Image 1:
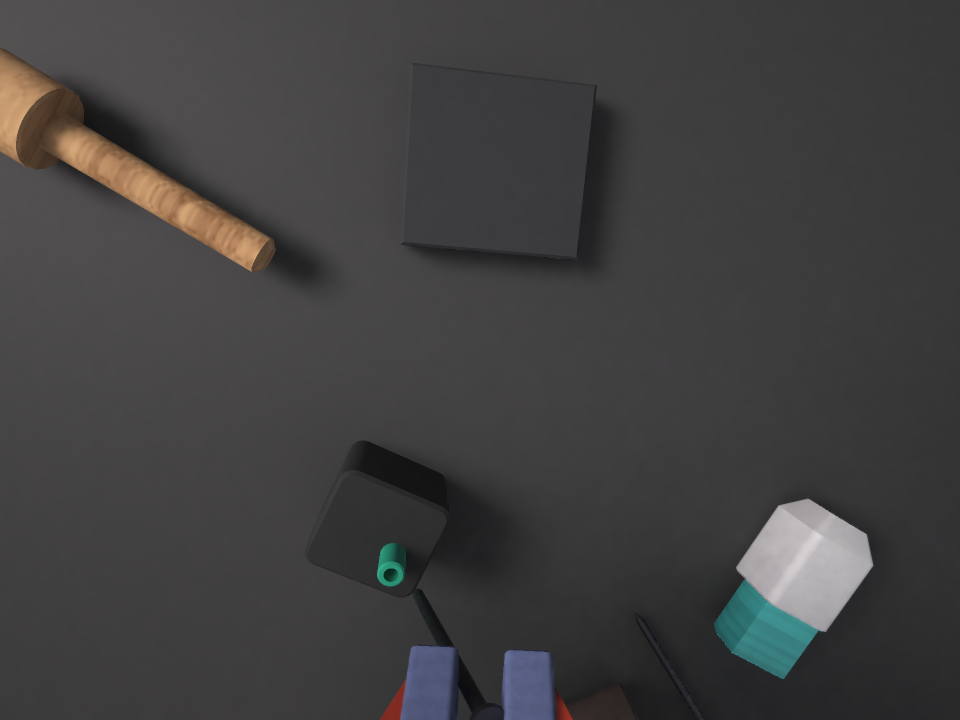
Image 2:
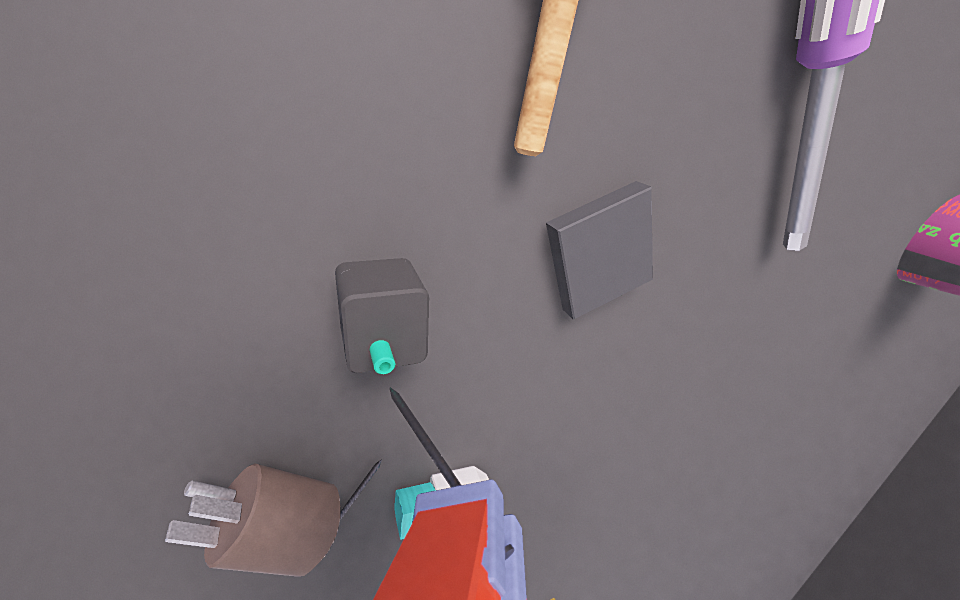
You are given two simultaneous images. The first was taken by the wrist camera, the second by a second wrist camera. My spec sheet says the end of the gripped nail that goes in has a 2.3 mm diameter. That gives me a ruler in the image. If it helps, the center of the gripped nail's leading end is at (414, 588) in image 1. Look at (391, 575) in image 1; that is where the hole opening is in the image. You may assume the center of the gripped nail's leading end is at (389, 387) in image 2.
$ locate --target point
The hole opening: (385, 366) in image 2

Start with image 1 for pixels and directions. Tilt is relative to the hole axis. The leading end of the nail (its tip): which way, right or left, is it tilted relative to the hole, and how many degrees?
Left, 11°
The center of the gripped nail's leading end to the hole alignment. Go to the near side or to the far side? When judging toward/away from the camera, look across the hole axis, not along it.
near side
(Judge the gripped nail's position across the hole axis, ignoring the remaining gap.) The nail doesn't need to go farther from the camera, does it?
No, it doesn't.
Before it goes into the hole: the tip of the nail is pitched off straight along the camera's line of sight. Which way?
Away from the lens
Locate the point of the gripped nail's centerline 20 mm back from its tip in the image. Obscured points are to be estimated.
(435, 627)
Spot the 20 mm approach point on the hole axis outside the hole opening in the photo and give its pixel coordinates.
(385, 632)
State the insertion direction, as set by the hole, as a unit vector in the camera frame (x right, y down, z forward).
[-0.10, -0.19, 0.98]
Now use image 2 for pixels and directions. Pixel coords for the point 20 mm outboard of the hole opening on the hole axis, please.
(399, 418)
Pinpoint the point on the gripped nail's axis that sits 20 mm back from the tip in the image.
(425, 440)
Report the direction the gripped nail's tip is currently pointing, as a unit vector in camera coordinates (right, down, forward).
[-0.57, -0.52, 0.63]
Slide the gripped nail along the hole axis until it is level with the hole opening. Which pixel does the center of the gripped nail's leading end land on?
(387, 381)
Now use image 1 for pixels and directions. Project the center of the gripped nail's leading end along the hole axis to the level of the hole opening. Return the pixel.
(415, 581)
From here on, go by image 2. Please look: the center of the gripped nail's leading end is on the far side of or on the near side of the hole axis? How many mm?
5.4 mm to the far side
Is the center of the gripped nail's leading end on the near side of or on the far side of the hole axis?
far side
